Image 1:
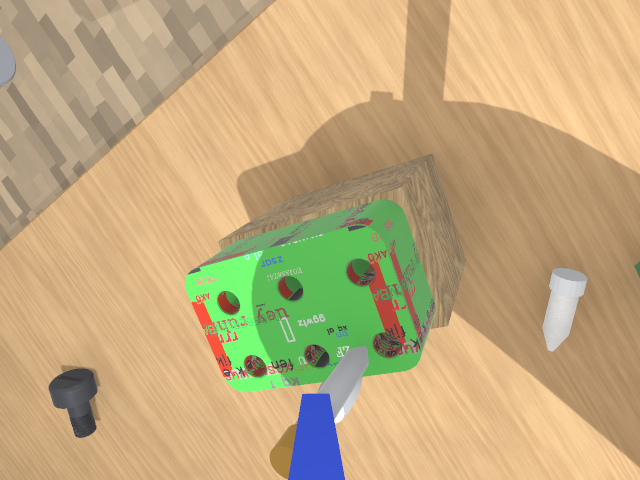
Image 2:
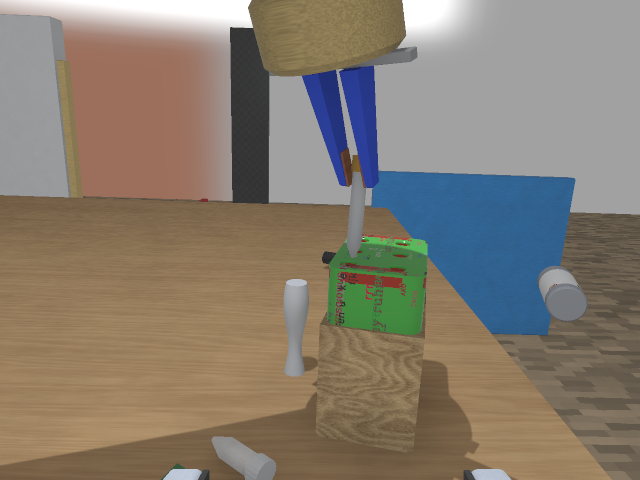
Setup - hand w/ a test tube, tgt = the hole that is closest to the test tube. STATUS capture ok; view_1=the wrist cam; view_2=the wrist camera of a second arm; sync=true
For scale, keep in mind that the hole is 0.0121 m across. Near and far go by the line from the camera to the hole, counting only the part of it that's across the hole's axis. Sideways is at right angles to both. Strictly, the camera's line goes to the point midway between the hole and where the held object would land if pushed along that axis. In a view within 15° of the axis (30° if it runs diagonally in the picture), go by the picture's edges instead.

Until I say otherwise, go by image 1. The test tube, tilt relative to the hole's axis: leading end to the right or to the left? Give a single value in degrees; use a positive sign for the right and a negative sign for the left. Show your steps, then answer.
Leading end at [364, 348]
50 mm back along its center line: [315, 420]
If it were straight, that would be at [324, 423]
The difference has a component of 8.6 px to the left
At about 3.01 px/mm, that's 8.6 / 3.01 = 2.9 mm
Its tail end leans asin(2.9 / 50) = 3° that way, so its leading end points to the right
Answer: 3
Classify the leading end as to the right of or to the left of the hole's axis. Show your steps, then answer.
Leading end at [364, 348], hole at [386, 346]
Gap along the axis ≈ 1.6 mm
Pushed straight in, it lands at [365, 346]
Its miss has a component of 18.5 px to the left
Scale that way ≈ 2.42 px/mm
Offset = 18.5 / 2.42 = 7.6 mm
Answer: Left
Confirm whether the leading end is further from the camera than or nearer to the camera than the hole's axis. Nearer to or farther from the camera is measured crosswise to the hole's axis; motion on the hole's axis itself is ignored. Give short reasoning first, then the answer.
Image 1: leading end at [364, 348], hole at [386, 346]
Image 2: leading end at [352, 257], hole at [348, 263]
Let g be the gap along the axis, d the offset away from image 1's camera, and s the offset to the right in image 1
s ≈ -7.6 mm
In image 1 it looks 4.8 mm out along the axis: 0.55 g + 0.84 d + 0.03 s = 4.8
In image 2 it looks 4.2 mm out along the axis: 0.95 g + 0.23 d - 0.19 s = 4.2
Solving: g = 1.7 mm, d = 4.9 mm
Answer: Further
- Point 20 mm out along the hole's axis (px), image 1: [373, 372]
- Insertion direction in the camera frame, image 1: [0.34, -0.32, 0.88]
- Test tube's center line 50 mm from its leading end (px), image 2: [358, 186]
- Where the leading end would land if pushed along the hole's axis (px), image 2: [352, 259]
